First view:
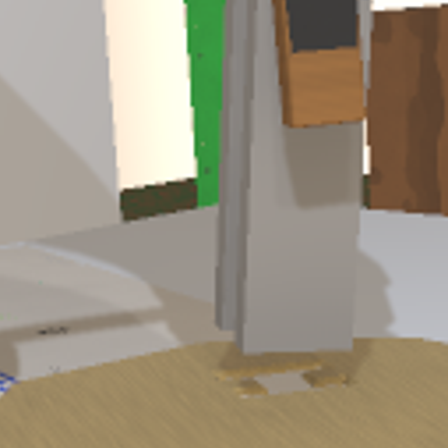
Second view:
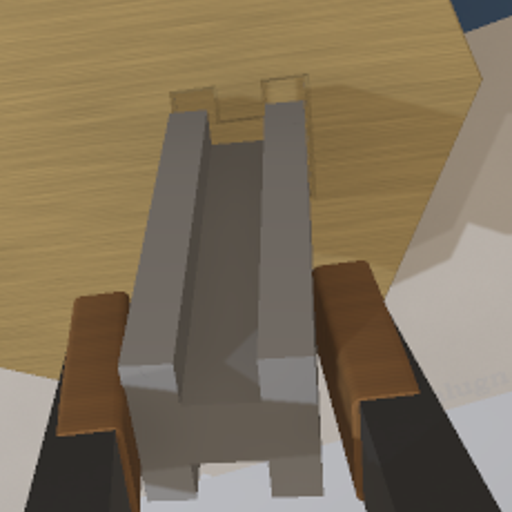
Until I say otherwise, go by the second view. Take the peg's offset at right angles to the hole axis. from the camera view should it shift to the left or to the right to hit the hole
to the right
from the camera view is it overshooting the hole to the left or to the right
to the left
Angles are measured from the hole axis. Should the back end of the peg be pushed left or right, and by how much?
Right, 5.1°
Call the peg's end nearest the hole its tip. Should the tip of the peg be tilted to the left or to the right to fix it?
The tip should be tilted to the left.
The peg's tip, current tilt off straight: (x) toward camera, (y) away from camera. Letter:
x
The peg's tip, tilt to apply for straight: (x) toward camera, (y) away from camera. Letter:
y
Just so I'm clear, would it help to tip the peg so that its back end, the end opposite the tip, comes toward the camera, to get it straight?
Yes
